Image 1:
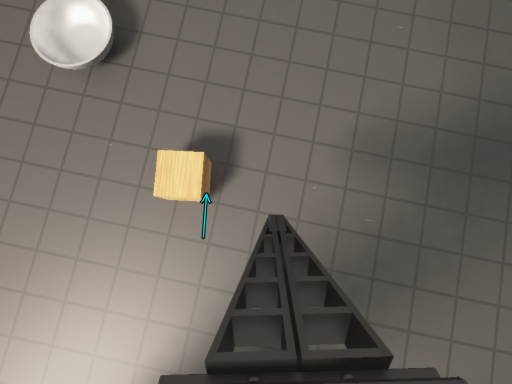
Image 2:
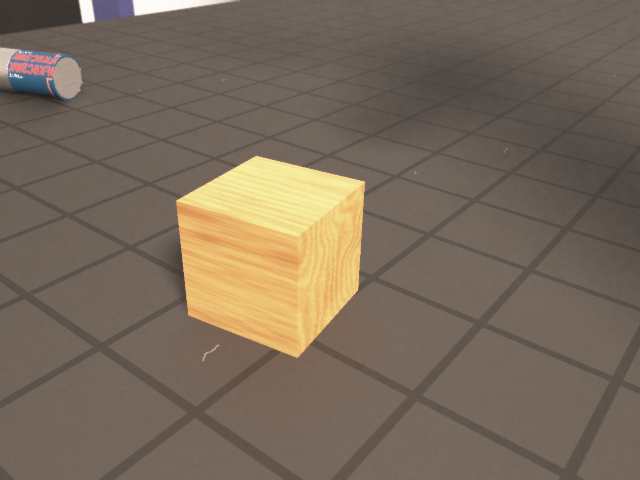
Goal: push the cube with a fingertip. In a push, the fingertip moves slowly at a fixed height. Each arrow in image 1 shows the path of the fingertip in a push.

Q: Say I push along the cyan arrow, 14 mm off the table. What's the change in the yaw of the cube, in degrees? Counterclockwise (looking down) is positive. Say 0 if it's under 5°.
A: 14
